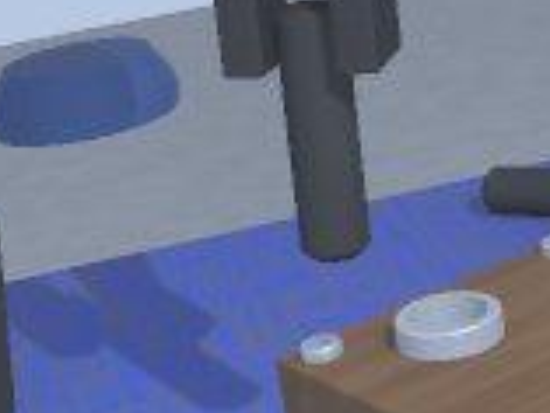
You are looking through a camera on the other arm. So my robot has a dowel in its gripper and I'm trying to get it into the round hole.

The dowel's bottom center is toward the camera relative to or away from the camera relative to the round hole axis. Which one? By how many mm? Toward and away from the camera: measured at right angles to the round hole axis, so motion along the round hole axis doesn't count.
away, 34.9 mm
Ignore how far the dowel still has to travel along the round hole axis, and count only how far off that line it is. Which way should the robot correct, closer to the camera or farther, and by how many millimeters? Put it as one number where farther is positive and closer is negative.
-34.9 mm
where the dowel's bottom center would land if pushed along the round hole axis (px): [337, 254]
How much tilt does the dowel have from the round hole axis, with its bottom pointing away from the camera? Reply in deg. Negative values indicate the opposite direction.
1
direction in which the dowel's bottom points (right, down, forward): [0.10, 0.98, 0.18]
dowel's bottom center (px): [336, 252]
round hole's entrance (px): [447, 312]
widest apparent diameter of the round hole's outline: 83 px
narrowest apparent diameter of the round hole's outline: 32 px
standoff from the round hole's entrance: 0.4 mm
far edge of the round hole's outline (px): [443, 296]
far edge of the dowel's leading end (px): [336, 243]
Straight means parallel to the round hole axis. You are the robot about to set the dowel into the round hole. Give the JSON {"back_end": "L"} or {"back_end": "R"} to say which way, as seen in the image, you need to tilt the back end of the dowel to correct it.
{"back_end": "L"}
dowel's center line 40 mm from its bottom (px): [311, 35]
